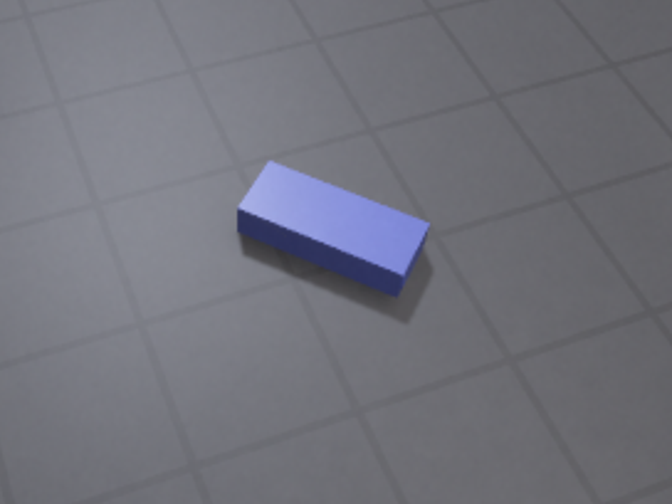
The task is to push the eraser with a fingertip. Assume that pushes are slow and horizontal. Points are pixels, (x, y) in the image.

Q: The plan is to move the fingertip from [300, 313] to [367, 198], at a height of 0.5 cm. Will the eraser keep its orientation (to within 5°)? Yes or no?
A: No

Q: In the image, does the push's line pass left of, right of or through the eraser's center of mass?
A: Right of it

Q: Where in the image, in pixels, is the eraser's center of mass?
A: [331, 227]
